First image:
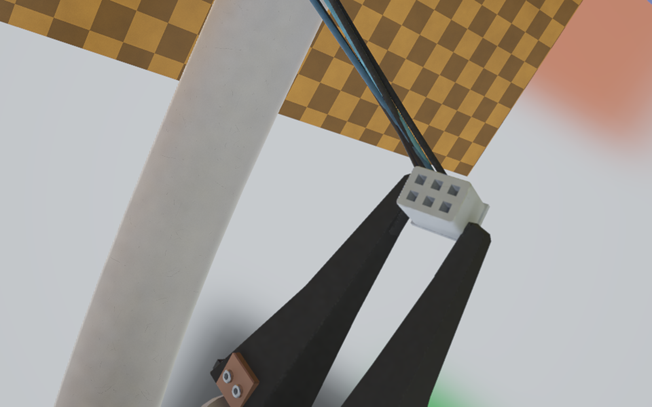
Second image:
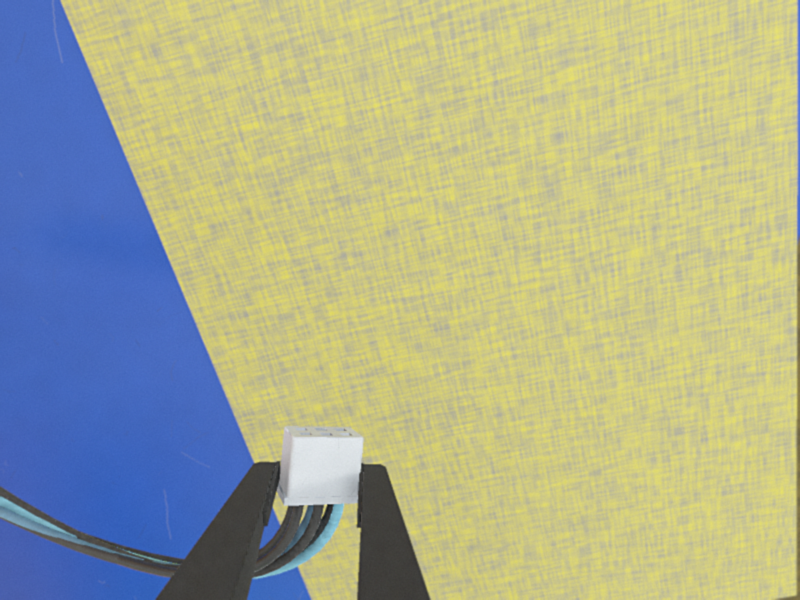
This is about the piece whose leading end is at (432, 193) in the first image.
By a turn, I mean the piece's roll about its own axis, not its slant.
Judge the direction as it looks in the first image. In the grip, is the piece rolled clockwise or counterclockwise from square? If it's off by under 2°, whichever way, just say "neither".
Counterclockwise
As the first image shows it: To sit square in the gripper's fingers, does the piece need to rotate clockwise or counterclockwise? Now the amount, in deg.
20° clockwise
